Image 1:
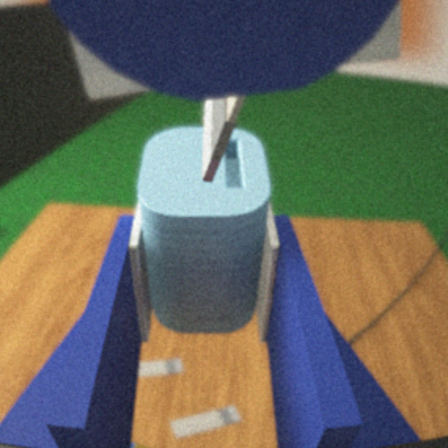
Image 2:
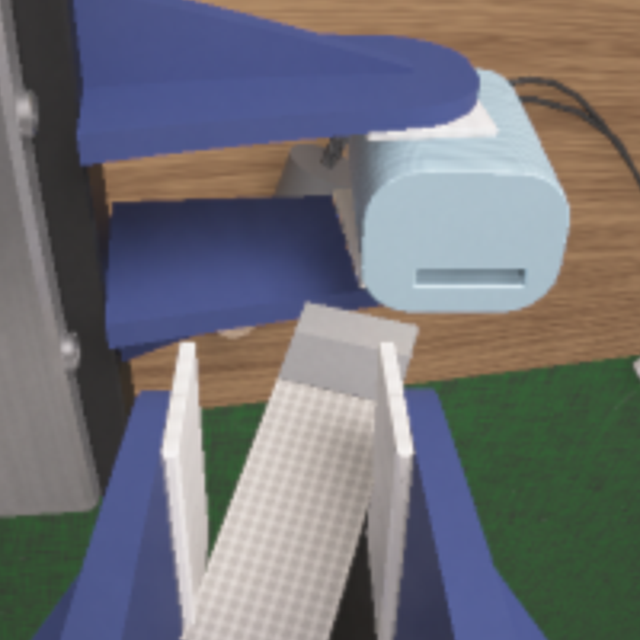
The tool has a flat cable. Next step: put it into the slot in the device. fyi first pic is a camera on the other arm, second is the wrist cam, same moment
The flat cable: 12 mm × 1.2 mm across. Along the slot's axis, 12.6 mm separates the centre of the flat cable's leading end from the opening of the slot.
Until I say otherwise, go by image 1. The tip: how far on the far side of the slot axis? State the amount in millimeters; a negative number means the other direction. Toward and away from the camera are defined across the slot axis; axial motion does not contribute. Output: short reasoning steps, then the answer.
Image 1: tip at (208, 141), slot at (233, 161)
Image 2: tip at (361, 317), slot at (471, 278)
Let g be the gap along the axis, d the offset away from image 1's camera, and s the offset to the right in image 1
s ≈ -3.5 mm
In image 1 it looks 2.2 mm out along the axis: 0.83 g + 0.56 d + 0.02 s = 2.2
In image 2 it looks -12.1 mm across the axis (right is positive): 0.93 d - 0.36 s = -12.1
Solving: g = 12.4 mm, d = -14.4 mm
So: -14.4
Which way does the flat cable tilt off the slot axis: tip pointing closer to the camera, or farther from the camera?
farther
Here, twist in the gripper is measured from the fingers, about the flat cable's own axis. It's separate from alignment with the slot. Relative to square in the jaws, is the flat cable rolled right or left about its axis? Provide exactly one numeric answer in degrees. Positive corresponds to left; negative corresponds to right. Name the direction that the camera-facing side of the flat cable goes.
-2
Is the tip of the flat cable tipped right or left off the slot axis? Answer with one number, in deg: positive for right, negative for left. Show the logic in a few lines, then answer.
Tip at (208, 141)
10 mm back along its center line: (230, 80)
If it were straight, that would be at (208, 63)
The difference has a component of 22.2 px right
At about 9.5 px/mm, that's 22.2 / 9.5 = 2.3 mm
Its back end leans asin(2.3 / 10) = 13° that way, so its tip points left
So: -13
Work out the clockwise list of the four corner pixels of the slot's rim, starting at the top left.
(224, 139), (238, 139), (243, 186), (227, 186)
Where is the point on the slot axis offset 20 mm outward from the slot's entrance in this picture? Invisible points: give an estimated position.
(238, 41)
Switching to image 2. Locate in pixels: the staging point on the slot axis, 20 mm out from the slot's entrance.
(500, 394)
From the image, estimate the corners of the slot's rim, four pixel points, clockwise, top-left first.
(417, 270), (525, 271), (523, 286), (415, 286)
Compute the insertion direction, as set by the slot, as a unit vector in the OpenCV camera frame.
[0.00, -0.66, 0.76]
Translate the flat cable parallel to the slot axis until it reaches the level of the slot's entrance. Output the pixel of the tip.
(354, 249)
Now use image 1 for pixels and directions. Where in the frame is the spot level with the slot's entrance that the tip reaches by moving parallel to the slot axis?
(207, 220)
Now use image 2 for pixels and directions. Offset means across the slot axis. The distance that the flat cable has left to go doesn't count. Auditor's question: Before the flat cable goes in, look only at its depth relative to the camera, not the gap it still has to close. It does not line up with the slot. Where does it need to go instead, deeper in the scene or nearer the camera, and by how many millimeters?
Deeper in the scene, 7.3 mm
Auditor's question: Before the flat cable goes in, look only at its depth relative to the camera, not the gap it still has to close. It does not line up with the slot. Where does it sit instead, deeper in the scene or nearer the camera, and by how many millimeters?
Nearer the camera, 7.3 mm
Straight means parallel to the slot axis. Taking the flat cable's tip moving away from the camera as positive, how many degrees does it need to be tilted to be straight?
9°
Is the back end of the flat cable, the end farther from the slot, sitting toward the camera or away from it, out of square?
Away from it
